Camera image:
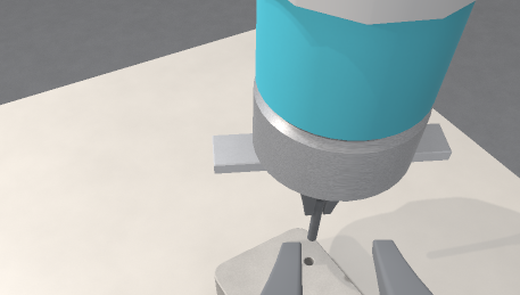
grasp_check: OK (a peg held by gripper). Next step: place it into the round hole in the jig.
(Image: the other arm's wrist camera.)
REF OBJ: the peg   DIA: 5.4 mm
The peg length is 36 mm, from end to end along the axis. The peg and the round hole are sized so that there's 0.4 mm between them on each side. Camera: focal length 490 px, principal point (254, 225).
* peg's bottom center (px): (311, 237)
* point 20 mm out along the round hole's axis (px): (311, 241)
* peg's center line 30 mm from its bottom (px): (318, 205)
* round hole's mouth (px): (309, 261)
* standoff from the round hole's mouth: 27 mm
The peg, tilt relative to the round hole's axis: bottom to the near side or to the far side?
far side
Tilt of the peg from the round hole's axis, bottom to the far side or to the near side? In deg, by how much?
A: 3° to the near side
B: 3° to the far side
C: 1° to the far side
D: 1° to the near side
B
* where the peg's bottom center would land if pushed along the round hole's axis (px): (308, 264)
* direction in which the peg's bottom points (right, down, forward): [-0.02, 0.57, 0.82]
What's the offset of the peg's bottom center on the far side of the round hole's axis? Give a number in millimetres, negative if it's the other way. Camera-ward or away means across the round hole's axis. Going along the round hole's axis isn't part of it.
-3
